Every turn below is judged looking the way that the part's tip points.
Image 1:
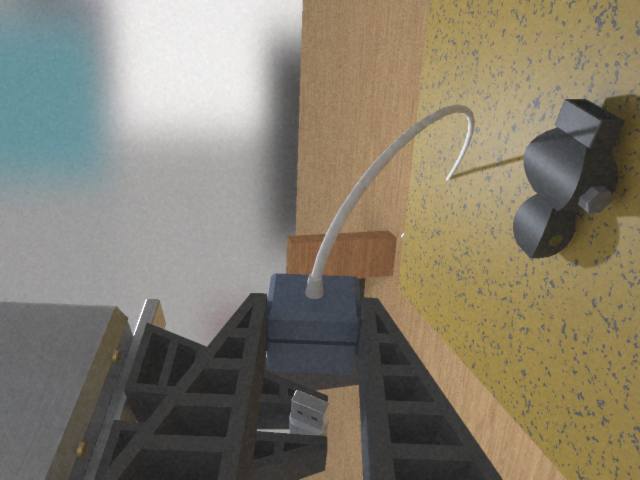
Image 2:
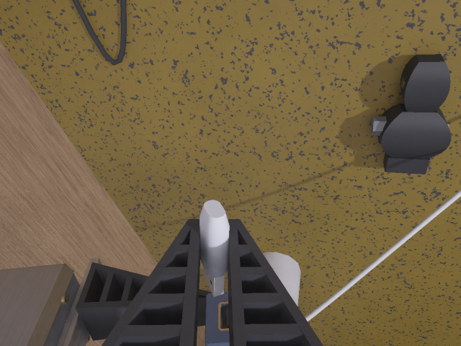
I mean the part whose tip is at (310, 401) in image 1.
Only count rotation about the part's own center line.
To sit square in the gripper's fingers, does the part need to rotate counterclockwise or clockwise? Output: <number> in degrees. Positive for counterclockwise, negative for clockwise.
-21
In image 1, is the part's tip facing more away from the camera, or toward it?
toward
